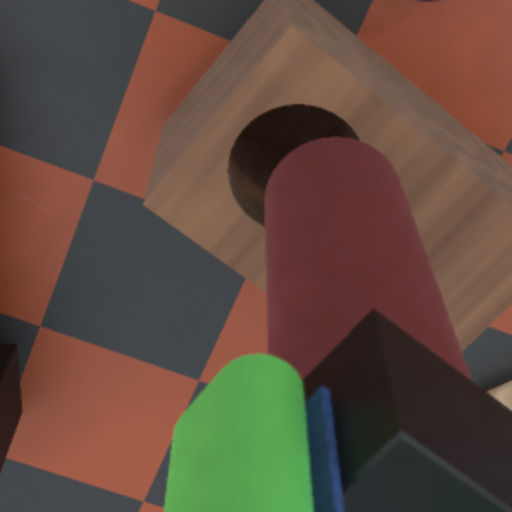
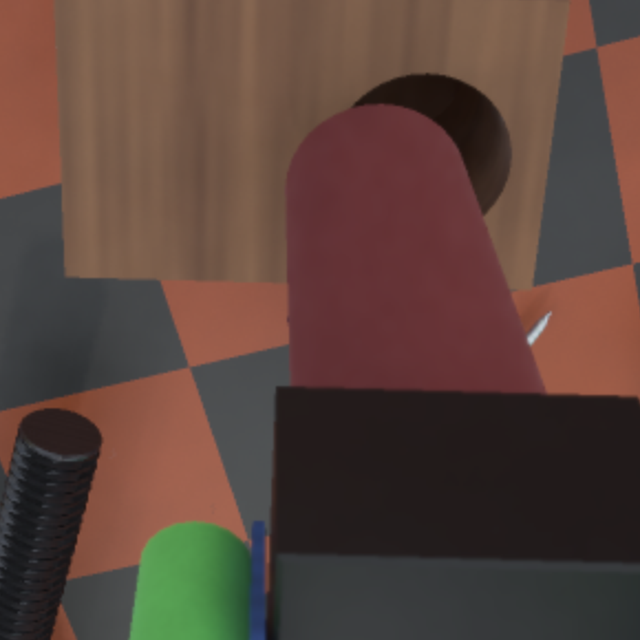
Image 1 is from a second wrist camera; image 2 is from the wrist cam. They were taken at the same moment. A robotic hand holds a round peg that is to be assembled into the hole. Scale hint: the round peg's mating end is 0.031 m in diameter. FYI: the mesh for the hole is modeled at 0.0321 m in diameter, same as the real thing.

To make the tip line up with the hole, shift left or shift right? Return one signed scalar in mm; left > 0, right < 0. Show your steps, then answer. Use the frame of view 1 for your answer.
Tip at x=332, y=198, hole at x=297, y=170
Gap along the axis ≈ 7.7 mm
Pushed straight in, it lands at x=330, y=186
Its miss has a component of 30.8 px right
Scale that way ≈ 4.32 px/mm
Offset = 30.8 / 4.32 = 7.1 mm
Answer: +7.1
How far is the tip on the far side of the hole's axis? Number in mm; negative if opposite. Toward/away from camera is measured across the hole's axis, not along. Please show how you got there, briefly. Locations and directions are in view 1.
View 1: tip at x=332, y=198, hole at x=297, y=170
View 2: tip at x=375, y=186, hole at x=420, y=160
Let g be the gap along the axis, d the offset away from view 1's camera, and s the offset to the right in view 1
s ≈ 7.1 mm
In view 1 it looks 7.2 mm out along the axis: 0.36 g + 0.93 d - 0.04 s = 7.2
In view 2 it looks 2.0 mm out along the axis: 0.38 g - 0.81 d + 0.45 s = 2.0
Solving: g = 7.7 mm, d = 5.1 mm
Answer: +5.1
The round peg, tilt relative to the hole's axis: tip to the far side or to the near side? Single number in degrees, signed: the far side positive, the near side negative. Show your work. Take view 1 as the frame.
If it were straight, the round peg would be seen about 23° from end-on
It's seen about 23° from end-on
Its back end leans 23 - 23 = 0°
Answer: 0
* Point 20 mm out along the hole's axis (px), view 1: x=300, y=204
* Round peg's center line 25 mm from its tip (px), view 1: x=341, y=246
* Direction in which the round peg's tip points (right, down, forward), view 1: [0.00, -0.43, 0.90]
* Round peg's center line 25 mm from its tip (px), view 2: x=386, y=247
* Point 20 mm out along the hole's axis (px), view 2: x=433, y=205
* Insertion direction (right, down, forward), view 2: [0.00, -0.43, 0.90]
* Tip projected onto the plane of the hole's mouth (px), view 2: x=371, y=169
